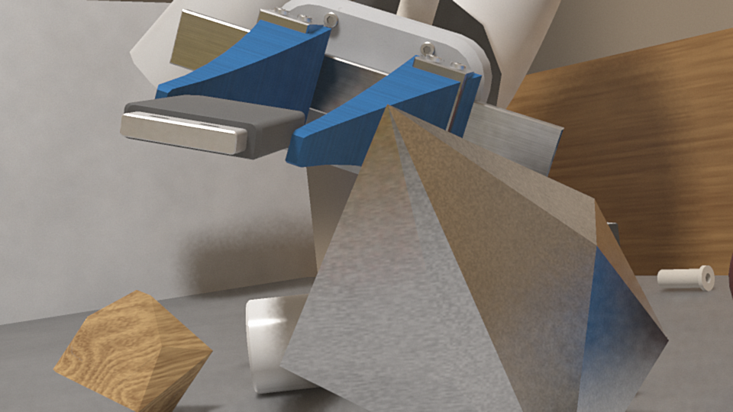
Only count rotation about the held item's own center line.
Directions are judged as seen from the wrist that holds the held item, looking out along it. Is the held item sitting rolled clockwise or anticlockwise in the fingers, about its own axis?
clockwise
